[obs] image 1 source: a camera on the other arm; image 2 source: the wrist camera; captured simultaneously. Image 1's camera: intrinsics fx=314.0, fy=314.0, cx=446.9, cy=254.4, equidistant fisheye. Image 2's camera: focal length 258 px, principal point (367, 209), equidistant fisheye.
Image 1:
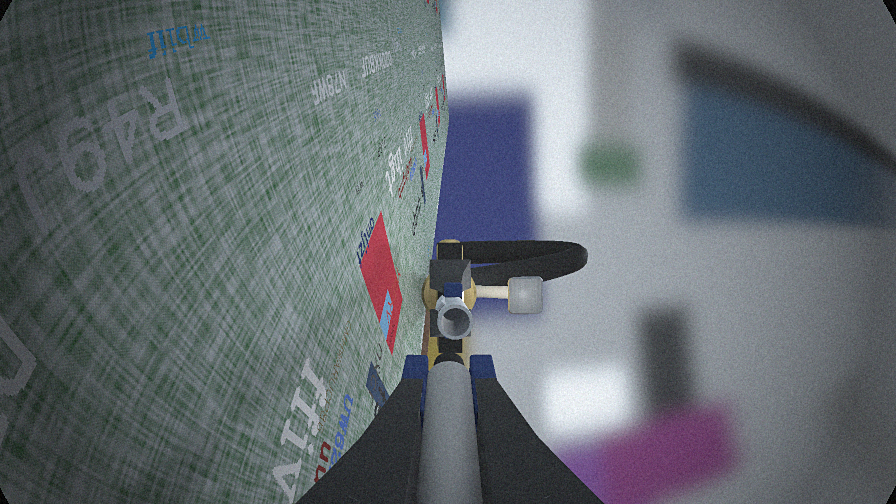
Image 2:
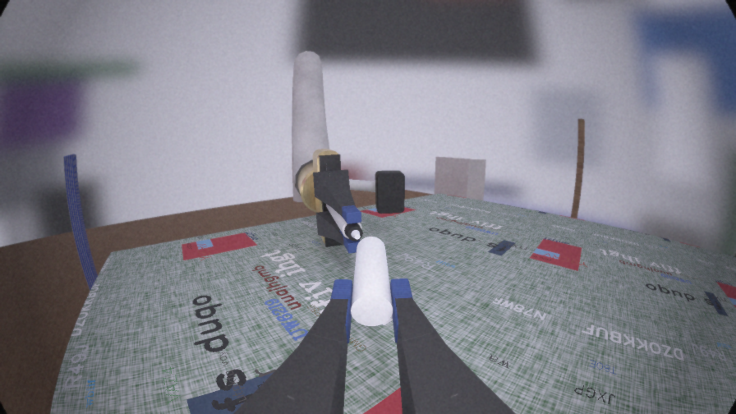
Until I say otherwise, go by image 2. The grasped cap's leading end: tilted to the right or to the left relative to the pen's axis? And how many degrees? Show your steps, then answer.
Leading end at (371, 249)
50 mm back along its center line: (371, 300)
If it were straight, that would be at (407, 294)
The difference has a component of 33.8 px to the left
At about 2.16 px/mm, that's 33.8 / 2.16 = 15.6 mm
Its tail end leans asin(15.6 / 50) = 18° that way, so its leading end points to the right
=> Right, 18 degrees

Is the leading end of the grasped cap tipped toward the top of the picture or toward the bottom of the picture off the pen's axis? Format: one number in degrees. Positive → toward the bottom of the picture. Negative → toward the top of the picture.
-1

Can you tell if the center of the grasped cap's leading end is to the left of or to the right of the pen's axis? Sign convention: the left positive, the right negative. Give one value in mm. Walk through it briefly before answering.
Leading end at (371, 249), pen at (357, 236)
Gap along the axis ≈ 28.7 mm
Pushed straight on, it lands at (357, 232)
Its miss has a component of 0.5 px to the right
Scale that way ≈ 1.37 px/mm
Offset = 0.5 / 1.37 = 0.4 mm
=> -0.4

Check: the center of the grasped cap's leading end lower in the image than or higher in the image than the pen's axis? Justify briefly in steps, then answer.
Leading end at (371, 249), pen at (357, 236)
Gap along the axis ≈ 28.7 mm
Pushed straight on, it lands at (357, 232)
Its miss has a component of 4.2 px toward the top of the picture
Scale that way ≈ 1.31 px/mm
Offset = 4.2 / 1.31 = 3.2 mm
=> Higher
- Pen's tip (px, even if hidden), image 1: (448, 356)
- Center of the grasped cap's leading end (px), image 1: (455, 322)
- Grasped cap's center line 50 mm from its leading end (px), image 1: (452, 309)
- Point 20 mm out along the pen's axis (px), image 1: (448, 332)
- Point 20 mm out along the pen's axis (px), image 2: (366, 248)
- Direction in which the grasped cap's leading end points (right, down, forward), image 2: [0.01, -0.31, 0.95]
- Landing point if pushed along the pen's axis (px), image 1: (456, 355)

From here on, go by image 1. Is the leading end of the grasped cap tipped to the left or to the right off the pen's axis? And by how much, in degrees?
Right, 1 degree
